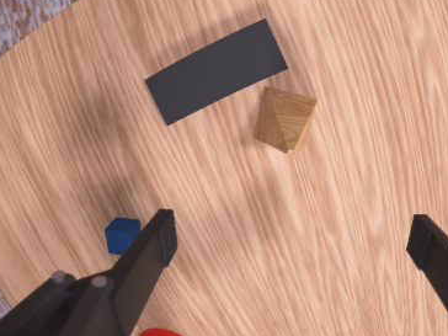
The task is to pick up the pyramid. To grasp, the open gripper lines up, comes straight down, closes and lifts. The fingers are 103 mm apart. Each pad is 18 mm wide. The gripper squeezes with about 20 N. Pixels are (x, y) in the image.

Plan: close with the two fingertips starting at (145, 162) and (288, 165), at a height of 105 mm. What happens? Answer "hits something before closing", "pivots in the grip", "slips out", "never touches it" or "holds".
hits something before closing
